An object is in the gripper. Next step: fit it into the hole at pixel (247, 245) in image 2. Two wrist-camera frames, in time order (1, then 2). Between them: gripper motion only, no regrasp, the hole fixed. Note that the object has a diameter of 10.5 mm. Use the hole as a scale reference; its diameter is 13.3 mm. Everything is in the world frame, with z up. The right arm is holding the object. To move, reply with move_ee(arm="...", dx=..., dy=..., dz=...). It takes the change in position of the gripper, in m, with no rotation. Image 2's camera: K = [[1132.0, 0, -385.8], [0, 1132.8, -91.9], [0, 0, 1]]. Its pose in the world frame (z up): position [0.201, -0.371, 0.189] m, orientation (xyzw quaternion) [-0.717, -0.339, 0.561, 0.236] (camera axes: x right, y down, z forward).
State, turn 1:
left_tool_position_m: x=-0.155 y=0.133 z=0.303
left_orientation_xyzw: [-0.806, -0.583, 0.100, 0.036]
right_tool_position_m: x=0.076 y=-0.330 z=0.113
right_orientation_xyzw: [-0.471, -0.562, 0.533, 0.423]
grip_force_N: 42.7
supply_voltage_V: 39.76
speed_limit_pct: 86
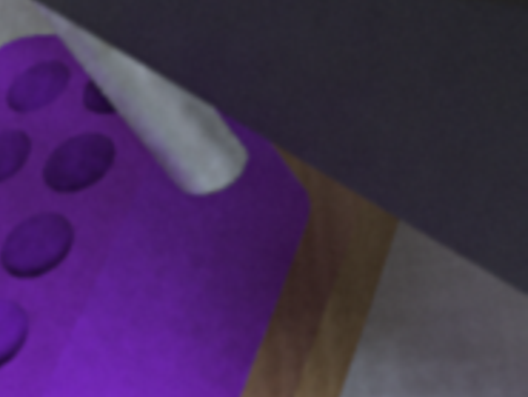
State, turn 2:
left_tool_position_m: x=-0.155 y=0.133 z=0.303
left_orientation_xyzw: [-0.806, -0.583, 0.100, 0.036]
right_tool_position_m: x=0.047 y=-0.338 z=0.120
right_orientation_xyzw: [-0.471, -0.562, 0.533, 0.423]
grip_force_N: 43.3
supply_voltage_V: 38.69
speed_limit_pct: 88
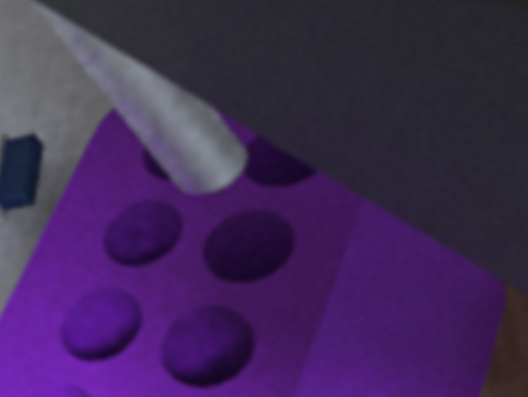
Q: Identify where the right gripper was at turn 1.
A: x=0.076 y=-0.330 z=0.113

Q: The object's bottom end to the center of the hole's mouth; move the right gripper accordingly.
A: move_ee(arm="right", dx=-0.001, dy=-0.003, dz=-0.014)

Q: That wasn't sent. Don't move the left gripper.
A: move_ee(arm="left", dx=0.000, dy=0.000, dz=0.000)

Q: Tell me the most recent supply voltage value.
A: 38.69 V
